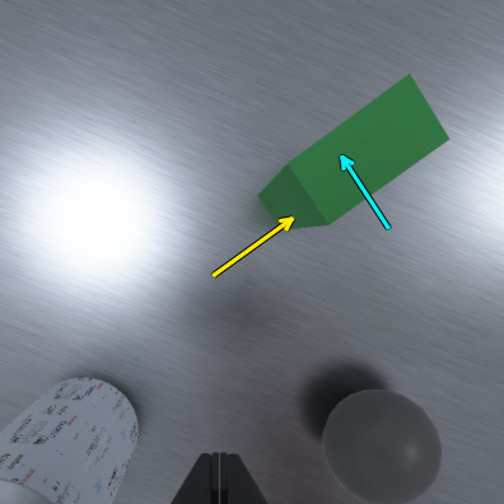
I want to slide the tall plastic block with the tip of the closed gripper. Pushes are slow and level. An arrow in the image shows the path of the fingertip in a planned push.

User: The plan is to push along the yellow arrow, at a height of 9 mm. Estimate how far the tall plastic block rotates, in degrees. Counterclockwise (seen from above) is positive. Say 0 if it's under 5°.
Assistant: 29
